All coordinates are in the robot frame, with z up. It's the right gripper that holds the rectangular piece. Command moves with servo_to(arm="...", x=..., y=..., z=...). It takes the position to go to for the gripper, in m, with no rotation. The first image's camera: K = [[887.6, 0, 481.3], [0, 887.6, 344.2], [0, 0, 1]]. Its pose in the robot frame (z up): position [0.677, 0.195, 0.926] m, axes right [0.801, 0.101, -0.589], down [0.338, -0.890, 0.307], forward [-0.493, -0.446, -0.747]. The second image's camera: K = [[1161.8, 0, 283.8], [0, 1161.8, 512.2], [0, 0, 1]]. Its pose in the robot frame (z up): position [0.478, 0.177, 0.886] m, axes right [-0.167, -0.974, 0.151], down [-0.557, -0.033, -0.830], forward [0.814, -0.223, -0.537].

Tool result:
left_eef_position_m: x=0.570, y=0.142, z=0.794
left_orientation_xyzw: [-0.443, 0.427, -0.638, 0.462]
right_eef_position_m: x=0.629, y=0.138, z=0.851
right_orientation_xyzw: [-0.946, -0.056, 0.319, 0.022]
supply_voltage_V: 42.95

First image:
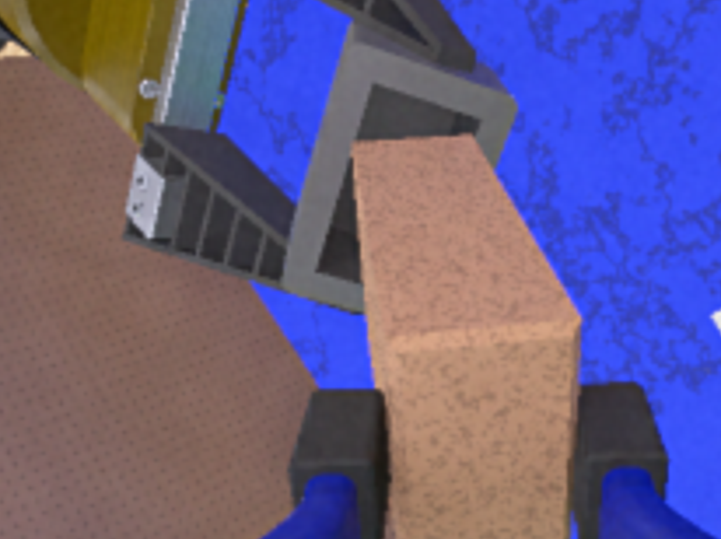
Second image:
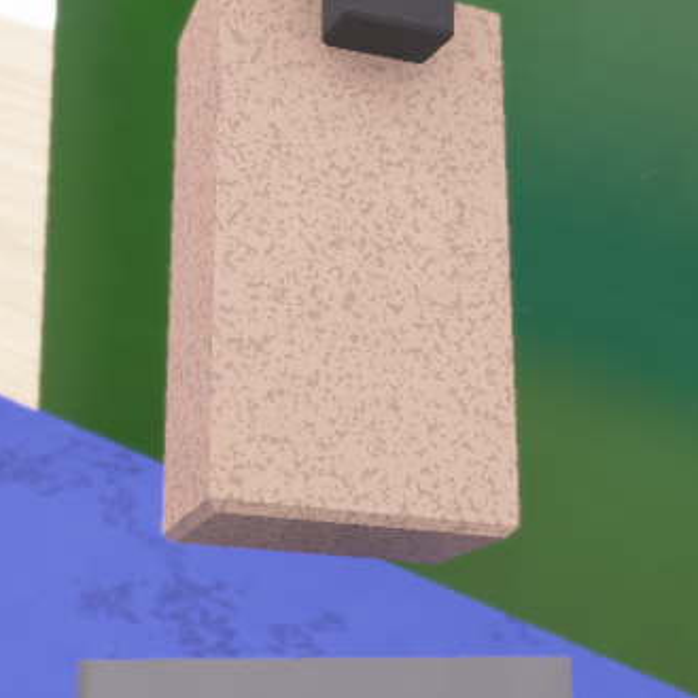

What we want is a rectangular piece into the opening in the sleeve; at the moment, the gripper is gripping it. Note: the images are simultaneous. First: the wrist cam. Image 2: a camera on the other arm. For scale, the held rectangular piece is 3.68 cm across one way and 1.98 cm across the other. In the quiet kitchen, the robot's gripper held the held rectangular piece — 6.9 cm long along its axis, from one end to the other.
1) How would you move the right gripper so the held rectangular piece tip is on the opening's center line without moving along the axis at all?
servo_to(arm="right", x=0.627, y=0.141, z=0.853)
